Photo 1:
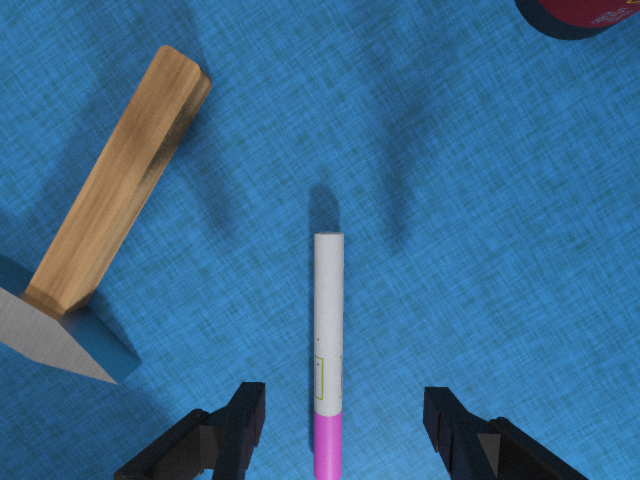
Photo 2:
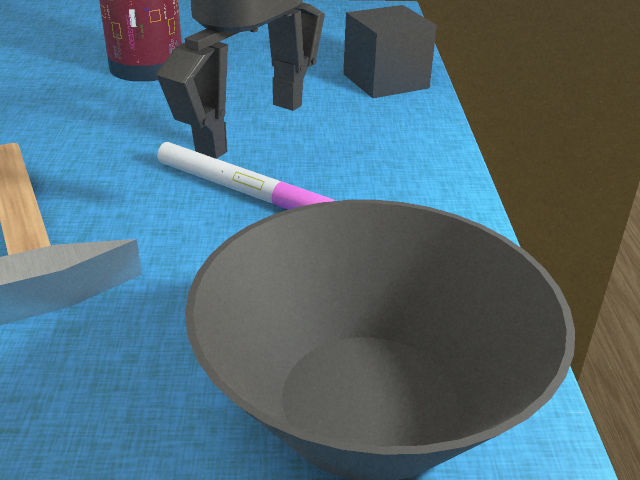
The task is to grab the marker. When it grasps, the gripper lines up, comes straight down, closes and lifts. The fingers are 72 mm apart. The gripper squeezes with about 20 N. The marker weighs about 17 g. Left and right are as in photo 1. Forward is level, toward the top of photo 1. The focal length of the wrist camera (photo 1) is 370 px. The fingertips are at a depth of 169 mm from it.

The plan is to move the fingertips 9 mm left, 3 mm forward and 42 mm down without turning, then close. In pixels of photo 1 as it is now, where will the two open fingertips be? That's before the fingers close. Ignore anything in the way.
(262, 354) and (389, 357)

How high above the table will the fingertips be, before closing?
5 mm

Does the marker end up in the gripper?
Yes

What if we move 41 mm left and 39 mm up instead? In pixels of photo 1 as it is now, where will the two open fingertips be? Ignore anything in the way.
(131, 458) and (334, 464)

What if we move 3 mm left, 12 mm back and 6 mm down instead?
(261, 416) and (411, 420)
